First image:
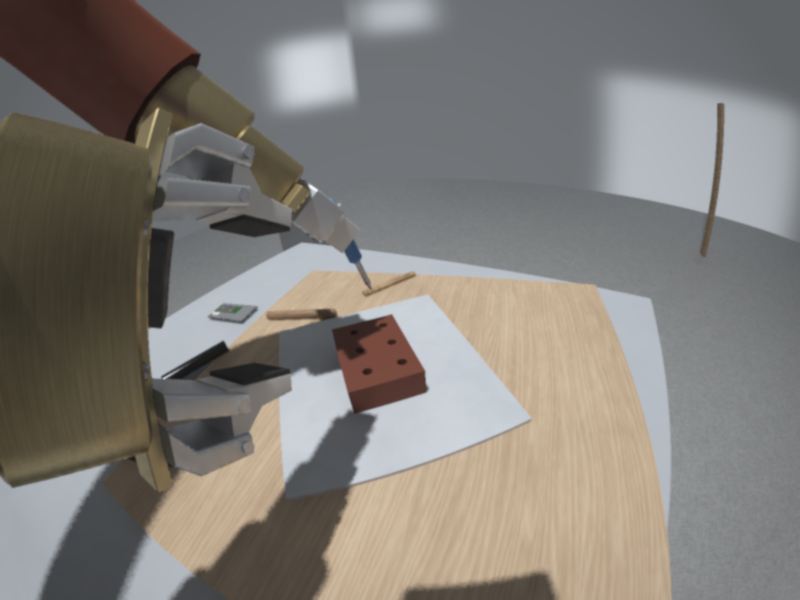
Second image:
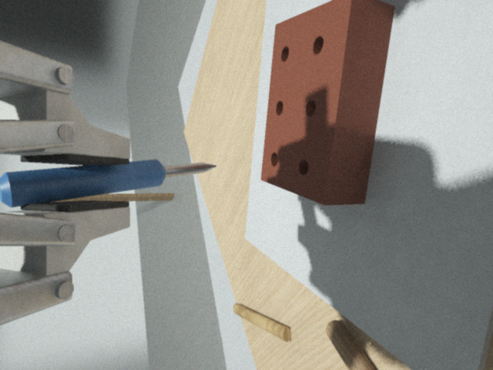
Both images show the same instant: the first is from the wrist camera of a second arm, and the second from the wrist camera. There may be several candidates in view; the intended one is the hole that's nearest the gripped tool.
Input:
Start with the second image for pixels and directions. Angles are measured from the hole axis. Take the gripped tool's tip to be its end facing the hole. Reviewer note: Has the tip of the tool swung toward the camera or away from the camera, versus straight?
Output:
The tip has swung 15° away from the camera.
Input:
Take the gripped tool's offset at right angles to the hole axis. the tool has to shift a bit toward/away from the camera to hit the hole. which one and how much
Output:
away, 3.7 mm
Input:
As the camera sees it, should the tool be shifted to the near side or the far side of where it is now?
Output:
the far side
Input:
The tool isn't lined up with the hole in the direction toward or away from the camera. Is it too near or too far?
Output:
Too near
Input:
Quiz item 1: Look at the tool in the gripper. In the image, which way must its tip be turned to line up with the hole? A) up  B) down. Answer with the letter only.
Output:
B
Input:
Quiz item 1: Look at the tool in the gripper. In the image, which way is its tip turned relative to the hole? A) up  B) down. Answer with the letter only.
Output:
A
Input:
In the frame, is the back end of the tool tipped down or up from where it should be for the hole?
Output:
down
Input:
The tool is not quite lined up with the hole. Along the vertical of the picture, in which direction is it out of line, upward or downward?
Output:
Downward
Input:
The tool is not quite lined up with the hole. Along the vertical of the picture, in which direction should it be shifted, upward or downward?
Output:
Upward
